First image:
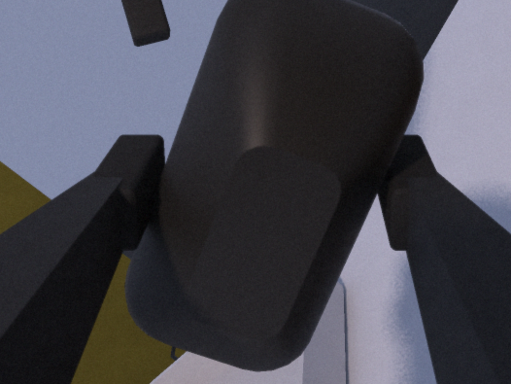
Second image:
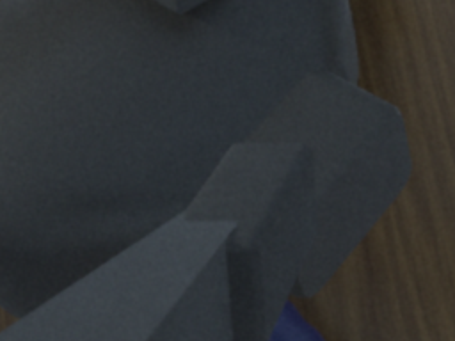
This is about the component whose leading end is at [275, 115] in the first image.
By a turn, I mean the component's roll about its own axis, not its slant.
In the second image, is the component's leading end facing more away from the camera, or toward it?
toward

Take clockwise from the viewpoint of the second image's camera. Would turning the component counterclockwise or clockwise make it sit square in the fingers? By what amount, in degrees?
21° clockwise

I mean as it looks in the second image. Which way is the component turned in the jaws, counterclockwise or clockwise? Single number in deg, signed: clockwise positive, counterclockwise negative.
-21
